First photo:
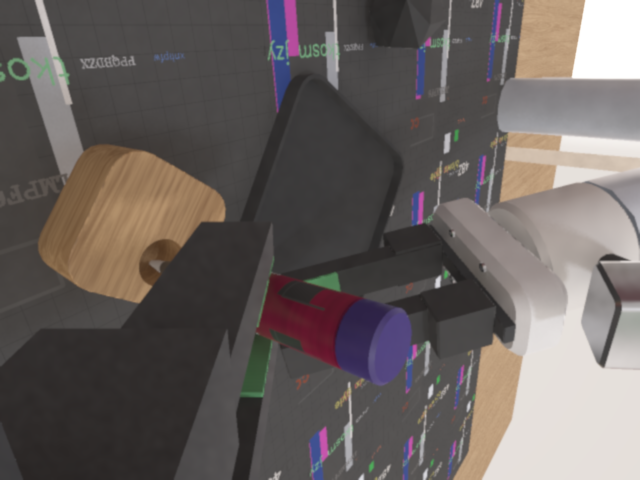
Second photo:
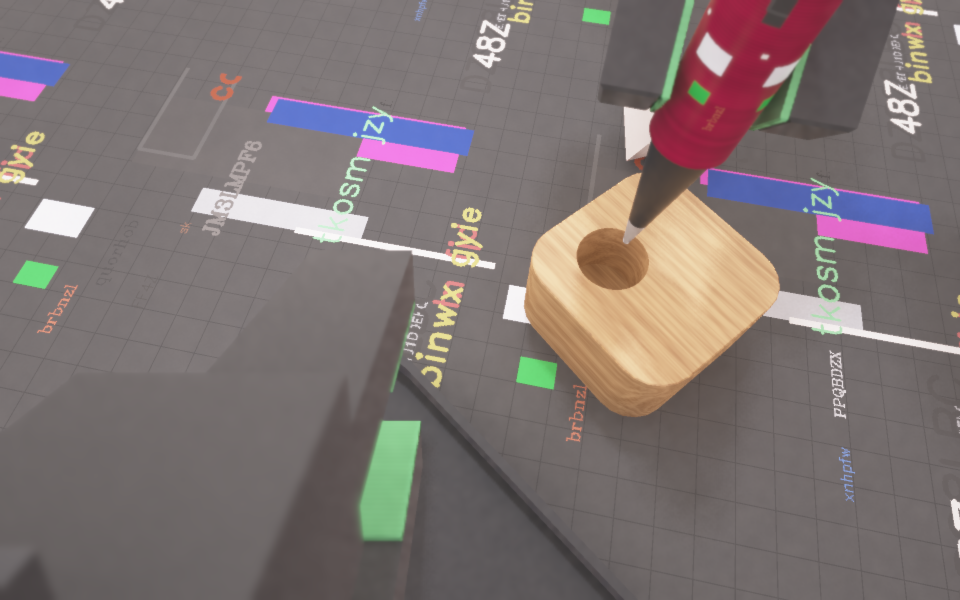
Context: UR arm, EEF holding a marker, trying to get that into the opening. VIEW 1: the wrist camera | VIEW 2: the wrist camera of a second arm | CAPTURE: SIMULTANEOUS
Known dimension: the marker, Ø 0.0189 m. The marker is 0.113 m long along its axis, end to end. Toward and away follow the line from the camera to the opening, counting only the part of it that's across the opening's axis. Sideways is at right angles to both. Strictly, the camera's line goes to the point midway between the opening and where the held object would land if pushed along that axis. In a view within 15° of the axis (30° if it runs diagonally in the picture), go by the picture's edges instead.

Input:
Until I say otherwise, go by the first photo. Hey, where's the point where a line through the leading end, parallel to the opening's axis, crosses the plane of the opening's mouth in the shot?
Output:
[149, 261]
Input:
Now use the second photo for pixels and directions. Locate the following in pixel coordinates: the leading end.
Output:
[625, 241]
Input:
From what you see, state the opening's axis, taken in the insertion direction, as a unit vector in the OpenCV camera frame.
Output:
[-0.01, 0.45, 0.89]
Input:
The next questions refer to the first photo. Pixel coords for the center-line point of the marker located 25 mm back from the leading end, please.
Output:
[186, 274]
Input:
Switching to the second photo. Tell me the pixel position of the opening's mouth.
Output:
[612, 258]
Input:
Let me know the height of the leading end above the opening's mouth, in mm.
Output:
1.9
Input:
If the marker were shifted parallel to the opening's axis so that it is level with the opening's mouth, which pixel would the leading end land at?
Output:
[624, 244]
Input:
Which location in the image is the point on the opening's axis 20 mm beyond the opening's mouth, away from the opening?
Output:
[629, 218]
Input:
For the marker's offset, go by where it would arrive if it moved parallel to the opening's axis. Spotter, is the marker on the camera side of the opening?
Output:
No
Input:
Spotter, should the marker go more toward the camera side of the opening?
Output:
Yes
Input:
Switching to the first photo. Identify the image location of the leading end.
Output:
[151, 262]
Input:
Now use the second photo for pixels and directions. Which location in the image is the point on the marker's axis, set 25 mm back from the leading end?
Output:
[657, 188]
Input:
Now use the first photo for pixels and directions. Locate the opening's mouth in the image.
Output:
[162, 263]
